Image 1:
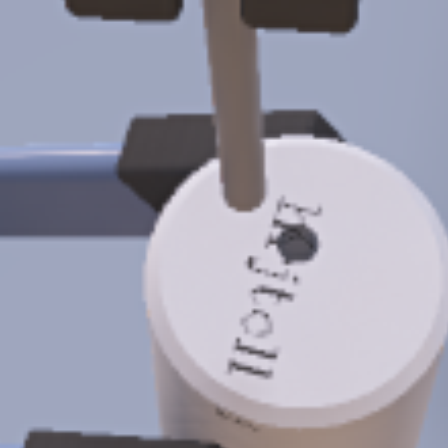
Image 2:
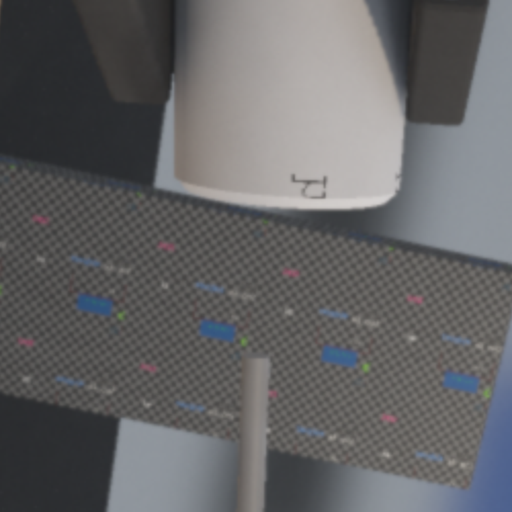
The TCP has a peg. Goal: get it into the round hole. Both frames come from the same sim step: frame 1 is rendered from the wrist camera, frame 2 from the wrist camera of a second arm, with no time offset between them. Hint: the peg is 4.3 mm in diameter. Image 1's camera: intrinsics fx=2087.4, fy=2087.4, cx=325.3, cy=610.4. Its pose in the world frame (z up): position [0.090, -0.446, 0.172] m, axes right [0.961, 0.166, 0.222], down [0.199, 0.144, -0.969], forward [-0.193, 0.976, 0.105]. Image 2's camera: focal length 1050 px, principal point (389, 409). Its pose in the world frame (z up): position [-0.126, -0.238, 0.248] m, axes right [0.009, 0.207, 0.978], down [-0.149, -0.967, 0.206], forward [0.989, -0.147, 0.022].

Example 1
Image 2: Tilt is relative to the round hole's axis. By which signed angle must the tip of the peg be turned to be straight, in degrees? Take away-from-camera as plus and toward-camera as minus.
-2.3°

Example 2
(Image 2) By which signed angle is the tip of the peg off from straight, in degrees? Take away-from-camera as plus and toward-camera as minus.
+2.3°

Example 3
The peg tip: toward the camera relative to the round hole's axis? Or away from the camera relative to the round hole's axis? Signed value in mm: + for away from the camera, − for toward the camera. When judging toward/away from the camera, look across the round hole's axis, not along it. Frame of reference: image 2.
-3.6

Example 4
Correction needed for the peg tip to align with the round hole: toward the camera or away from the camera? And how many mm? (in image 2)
Away, 3.6 mm

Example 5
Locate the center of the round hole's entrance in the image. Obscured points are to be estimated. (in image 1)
(297, 243)

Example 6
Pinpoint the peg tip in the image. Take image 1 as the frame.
(244, 191)

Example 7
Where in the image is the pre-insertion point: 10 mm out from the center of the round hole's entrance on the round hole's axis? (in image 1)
(300, 204)

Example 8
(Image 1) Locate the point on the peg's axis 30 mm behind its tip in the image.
(231, 31)

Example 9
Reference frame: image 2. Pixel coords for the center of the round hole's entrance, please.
(308, 195)

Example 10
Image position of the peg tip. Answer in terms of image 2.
(255, 355)

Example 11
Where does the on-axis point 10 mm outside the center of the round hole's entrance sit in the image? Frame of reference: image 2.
(305, 261)

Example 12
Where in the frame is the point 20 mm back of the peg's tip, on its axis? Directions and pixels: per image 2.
(251, 476)

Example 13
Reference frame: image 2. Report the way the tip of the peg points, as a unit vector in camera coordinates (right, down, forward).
[0.07, -0.96, -0.29]

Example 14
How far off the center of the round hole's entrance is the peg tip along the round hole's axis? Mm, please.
24.4 mm

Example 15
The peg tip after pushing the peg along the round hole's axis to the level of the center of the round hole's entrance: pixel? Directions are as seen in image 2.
(260, 195)

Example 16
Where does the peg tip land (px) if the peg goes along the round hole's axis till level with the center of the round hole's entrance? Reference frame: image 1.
(243, 289)

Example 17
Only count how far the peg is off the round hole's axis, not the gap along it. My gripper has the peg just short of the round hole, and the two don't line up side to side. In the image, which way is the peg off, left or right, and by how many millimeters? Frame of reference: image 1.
Left, 5.6 mm

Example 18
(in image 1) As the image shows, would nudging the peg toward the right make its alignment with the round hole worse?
No

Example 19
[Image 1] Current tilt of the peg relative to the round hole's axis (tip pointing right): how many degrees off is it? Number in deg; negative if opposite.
2.3

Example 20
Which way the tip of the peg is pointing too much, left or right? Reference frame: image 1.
It points too much to the right.
